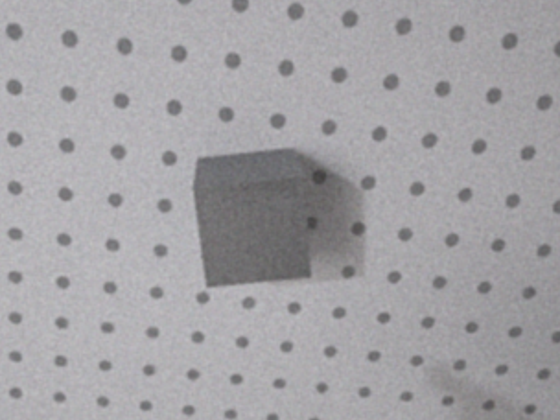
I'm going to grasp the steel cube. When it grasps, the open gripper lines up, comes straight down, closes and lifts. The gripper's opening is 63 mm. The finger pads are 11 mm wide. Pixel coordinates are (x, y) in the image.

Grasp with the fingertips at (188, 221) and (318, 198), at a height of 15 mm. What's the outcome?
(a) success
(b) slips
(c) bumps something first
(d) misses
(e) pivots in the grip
a
